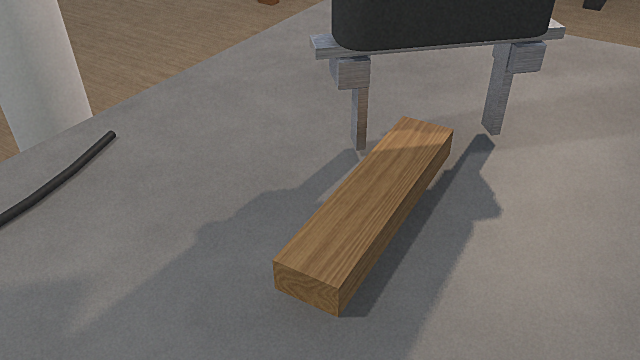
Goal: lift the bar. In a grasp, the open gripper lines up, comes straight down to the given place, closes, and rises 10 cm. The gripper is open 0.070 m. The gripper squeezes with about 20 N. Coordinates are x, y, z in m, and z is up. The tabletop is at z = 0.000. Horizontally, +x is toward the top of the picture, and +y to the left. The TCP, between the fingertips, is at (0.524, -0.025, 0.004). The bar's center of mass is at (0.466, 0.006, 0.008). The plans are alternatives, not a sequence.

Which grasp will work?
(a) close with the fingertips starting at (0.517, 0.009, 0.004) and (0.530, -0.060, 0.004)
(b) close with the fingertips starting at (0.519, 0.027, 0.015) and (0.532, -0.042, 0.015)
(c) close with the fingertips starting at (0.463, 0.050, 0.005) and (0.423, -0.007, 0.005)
(c)

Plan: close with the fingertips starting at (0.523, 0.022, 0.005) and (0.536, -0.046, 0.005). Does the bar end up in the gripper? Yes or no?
No

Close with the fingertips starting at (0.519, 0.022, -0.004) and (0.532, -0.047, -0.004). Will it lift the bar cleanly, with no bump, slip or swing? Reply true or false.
false

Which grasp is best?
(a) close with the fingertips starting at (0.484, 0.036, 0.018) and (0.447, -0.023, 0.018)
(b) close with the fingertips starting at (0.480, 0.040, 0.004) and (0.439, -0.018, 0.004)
(b)

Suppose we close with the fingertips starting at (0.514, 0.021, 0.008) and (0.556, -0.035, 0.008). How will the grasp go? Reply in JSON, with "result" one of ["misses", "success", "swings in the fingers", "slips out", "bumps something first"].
{"result": "misses"}

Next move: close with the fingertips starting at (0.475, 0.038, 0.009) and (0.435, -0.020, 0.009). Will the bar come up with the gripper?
Yes

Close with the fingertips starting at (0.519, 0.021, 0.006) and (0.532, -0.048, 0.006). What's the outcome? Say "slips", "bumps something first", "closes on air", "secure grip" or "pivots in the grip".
slips

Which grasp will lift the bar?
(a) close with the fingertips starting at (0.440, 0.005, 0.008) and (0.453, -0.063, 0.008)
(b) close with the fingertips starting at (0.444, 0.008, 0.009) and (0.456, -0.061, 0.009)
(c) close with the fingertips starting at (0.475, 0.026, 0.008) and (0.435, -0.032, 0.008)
(c)
